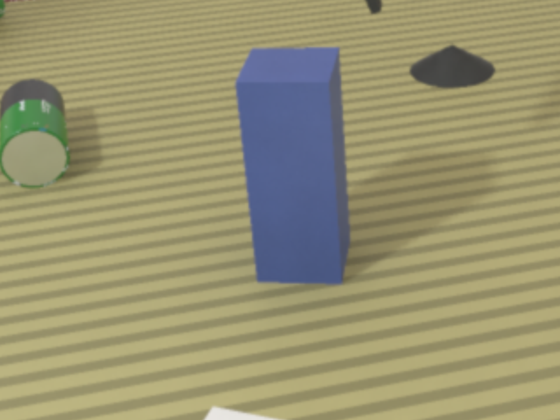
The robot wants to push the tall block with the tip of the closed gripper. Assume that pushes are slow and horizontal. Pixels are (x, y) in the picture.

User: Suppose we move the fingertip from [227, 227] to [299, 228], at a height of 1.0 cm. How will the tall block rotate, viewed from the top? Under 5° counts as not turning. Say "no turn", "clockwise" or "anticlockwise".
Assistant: clockwise

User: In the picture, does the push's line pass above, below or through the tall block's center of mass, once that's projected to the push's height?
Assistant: Above it

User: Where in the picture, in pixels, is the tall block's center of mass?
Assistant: [297, 167]

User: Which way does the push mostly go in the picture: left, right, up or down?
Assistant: right
